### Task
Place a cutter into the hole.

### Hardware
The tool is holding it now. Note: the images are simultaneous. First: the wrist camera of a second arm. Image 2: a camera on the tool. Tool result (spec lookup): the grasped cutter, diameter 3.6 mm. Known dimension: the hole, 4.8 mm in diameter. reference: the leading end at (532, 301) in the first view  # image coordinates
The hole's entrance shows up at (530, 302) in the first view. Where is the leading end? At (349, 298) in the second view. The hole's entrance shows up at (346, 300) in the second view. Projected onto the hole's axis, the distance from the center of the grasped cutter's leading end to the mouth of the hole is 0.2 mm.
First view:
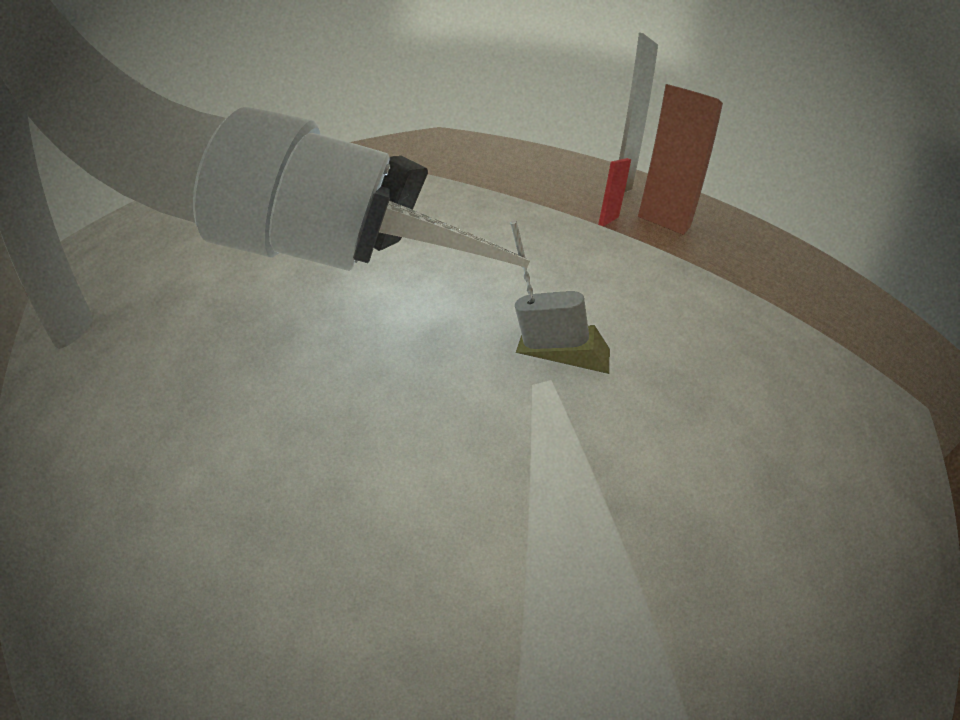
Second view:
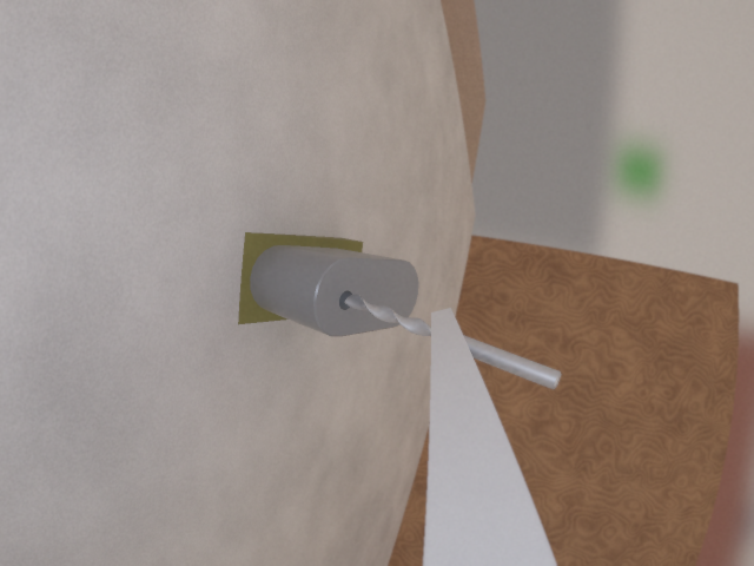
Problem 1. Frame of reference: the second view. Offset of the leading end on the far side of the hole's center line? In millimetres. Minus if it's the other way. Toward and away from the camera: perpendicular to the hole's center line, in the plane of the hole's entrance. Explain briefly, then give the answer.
The second view: leading end at (349, 298), hole at (346, 300)
The first view: leading end at (532, 301), hole at (530, 302)
Let g be the gap along the axis, d the offset away from the second view's camera, and s the offset downward in the second view
s ≈ -0.6 mm
In the second view it looks 0.7 mm out along the axis: 0.74 g + 0.67 d = 0.7
In the first view it looks 0.3 mm out along the axis: 0.87 g - 0.24 d - 0.42 s = 0.3
Solving: g = 0.3 mm, d = 0.8 mm
Final answer: 0.8
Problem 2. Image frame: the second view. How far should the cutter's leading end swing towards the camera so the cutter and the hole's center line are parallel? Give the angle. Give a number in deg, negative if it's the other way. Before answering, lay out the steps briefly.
If it were straight, the cutter would be seen about 48° from end-on
It's seen about 51° from end-on
Its rear end leans 51 - 48 = 3° further from the camera, so its leading end points nearer to the camera
Final answer: -3
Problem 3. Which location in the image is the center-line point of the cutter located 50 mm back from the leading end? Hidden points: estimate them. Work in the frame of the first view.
(514, 225)
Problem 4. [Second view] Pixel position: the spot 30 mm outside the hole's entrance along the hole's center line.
(453, 331)
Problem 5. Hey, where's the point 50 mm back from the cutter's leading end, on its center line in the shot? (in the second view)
(547, 376)
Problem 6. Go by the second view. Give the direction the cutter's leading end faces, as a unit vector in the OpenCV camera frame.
[-0.76, -0.27, 0.59]
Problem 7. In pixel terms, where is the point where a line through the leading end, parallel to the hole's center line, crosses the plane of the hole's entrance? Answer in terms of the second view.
(348, 298)
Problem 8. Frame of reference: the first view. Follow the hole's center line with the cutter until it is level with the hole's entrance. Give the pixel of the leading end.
(532, 301)
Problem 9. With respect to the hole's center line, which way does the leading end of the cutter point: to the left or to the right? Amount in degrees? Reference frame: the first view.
0 degrees
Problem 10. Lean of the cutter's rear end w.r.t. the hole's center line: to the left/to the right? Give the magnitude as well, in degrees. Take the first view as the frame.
0 degrees
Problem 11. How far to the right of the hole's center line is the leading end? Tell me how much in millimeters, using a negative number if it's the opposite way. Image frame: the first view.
1.0
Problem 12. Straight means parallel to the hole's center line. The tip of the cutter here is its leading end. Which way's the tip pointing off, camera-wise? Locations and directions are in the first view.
Away from the camera.
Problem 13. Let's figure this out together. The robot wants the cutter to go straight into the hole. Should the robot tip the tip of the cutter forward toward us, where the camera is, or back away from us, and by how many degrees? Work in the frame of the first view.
Forward toward us, 6 degrees.
